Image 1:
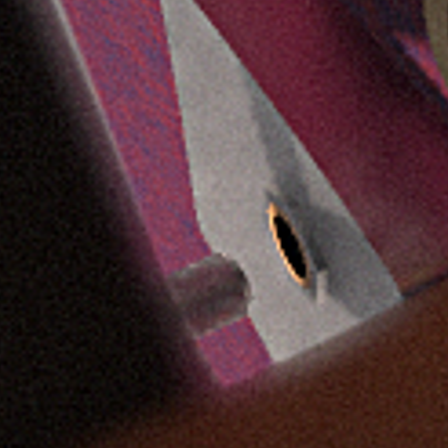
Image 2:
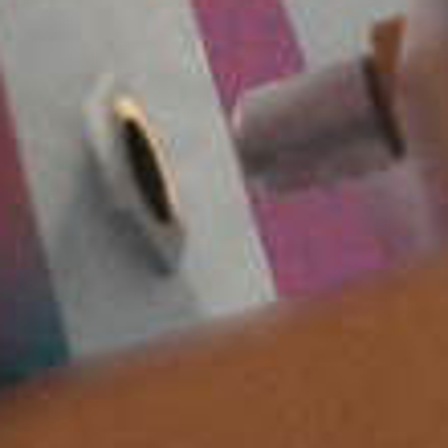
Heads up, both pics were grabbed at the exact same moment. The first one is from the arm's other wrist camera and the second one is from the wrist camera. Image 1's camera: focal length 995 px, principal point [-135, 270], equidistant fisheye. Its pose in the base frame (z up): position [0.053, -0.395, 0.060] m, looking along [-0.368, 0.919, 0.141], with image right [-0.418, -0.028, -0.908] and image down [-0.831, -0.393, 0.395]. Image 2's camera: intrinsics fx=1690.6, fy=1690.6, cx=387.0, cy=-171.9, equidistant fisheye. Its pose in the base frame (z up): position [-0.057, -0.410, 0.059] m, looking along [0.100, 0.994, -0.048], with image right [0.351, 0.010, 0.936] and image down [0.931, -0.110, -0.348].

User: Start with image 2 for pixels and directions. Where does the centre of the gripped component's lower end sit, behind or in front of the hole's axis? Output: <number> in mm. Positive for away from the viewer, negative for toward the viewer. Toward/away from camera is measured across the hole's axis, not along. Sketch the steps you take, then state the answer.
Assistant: Image 2: tip at [247, 153], hole at [147, 170]
Image 1: tip at [241, 279], hole at [289, 246]
Let g be the gap along the axis, d the offset away from image 2's camera, and s the offset downward in image 2
s ≈ 1.5 mm
In image 2 it looks 8.6 mm out along the axis: 0.97 g + 0.25 d = 8.6
In image 1 it looks 1.5 mm across the axis (down is positive): -0.7 d - 0.71 s = 1.5
Solving: g = 9.8 mm, d = -3.7 mm
Answer: -3.7
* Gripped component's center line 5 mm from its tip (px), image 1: [211, 293]
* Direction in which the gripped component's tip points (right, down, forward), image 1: [0.91, -0.40, -0.10]
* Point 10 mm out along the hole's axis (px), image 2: [250, 134]
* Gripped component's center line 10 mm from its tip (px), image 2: [355, 117]
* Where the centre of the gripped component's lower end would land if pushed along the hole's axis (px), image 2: [142, 189]
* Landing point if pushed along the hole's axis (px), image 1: [299, 253]
